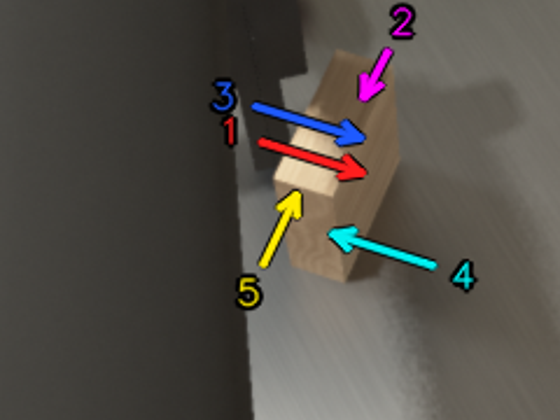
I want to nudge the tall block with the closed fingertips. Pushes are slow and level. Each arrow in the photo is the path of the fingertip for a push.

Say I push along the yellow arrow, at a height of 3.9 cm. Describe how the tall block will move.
It slides, and turns clockwise by about 5° (seen from above).
